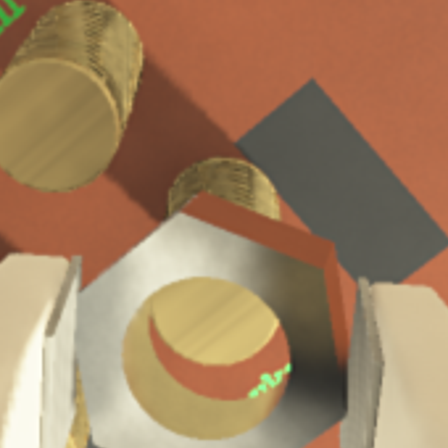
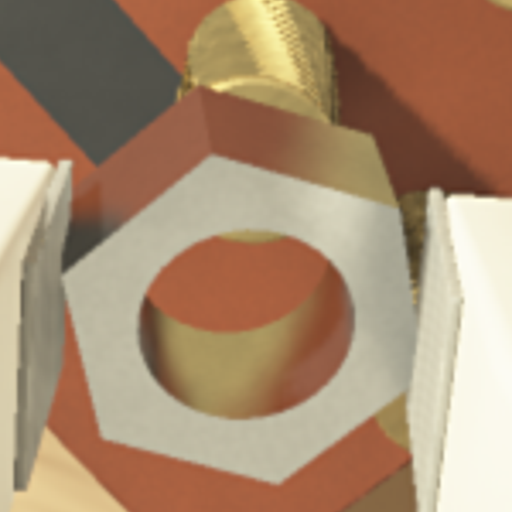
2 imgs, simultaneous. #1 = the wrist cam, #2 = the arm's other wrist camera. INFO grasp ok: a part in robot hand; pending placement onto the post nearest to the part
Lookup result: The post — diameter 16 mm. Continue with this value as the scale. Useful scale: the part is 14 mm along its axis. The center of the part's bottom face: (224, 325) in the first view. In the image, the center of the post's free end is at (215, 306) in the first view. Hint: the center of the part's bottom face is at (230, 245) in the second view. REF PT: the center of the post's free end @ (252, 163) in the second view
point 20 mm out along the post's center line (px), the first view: (209, 377)
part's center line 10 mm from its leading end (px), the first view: (210, 350)
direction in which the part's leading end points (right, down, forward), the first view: [0.21, -0.25, 0.95]
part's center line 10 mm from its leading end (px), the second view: (242, 304)
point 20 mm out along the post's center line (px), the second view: (246, 237)
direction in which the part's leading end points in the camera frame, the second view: [-0.04, -0.46, 0.89]
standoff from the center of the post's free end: 13.3 mm
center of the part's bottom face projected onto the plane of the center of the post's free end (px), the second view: (236, 195)
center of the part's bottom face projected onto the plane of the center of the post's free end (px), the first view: (227, 281)
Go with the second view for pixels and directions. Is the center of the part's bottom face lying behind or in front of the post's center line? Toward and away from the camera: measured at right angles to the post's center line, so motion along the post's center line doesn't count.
behind
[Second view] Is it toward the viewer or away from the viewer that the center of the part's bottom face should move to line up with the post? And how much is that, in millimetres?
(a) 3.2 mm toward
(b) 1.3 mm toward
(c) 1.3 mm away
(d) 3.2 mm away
a
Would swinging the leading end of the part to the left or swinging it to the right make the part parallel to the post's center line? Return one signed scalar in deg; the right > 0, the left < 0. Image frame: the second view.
7.6
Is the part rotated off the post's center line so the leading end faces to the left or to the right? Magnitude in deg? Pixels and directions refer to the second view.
left, 7.6°
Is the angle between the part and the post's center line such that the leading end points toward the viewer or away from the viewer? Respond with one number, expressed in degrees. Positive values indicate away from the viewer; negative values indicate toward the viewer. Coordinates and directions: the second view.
-7.5
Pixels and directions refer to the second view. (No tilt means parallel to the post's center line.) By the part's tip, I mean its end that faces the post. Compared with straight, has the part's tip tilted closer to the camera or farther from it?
Closer to the camera.
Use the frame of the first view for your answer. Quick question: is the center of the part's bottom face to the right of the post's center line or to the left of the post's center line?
right
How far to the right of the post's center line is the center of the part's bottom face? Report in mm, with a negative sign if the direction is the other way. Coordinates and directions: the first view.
1.3
